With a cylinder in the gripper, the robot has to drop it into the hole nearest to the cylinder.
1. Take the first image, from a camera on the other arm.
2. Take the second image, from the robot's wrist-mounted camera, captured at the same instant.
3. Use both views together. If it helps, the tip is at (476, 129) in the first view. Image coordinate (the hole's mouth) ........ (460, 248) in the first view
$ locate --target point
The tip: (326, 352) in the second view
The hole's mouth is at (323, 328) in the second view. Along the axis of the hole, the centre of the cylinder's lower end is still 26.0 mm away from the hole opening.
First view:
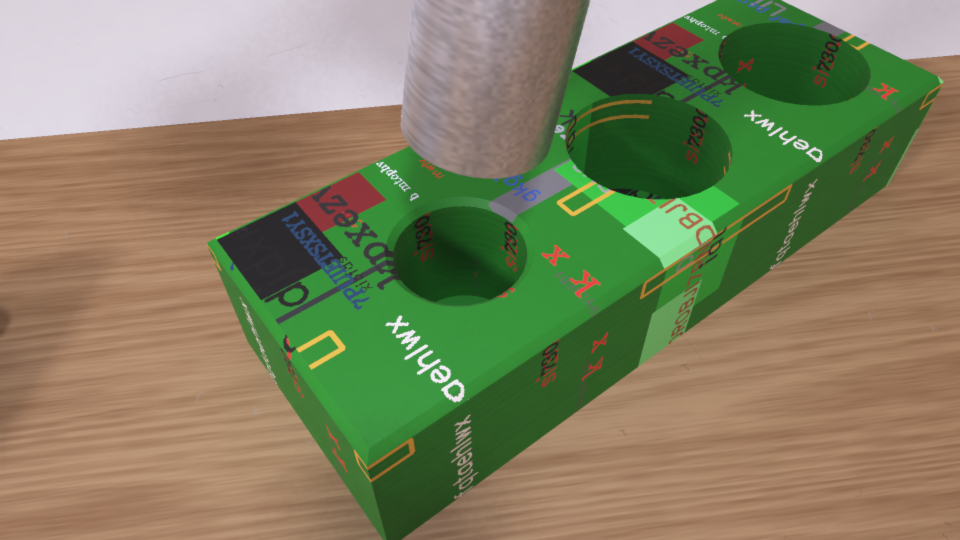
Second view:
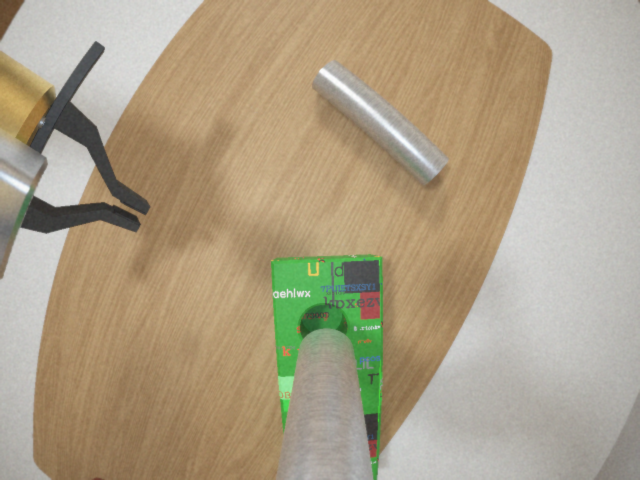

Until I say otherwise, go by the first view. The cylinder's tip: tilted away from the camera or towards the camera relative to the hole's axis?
Towards
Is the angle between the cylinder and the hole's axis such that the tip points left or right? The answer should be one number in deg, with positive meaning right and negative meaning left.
-9
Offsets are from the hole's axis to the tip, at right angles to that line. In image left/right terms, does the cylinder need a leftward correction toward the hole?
Yes
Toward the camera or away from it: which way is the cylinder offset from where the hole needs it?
Away
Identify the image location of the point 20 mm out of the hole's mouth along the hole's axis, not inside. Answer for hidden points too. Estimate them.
(456, 167)
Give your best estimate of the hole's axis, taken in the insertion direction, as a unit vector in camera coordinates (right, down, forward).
[0.01, 0.67, 0.75]
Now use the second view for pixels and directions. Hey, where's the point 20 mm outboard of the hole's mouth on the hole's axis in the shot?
(325, 340)
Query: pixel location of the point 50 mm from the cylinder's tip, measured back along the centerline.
(325, 427)
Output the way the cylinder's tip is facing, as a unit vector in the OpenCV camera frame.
[0.02, -0.15, 0.99]
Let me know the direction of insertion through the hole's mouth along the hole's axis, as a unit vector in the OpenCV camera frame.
[-0.03, 0.01, 1.00]
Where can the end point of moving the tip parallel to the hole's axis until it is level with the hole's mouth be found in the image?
(323, 336)
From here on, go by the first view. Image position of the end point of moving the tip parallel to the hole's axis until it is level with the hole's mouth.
(478, 238)
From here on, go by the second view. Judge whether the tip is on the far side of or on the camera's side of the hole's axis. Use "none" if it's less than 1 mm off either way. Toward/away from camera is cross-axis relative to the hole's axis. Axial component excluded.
Far side
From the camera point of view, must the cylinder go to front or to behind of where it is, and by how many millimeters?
To front, 4 mm
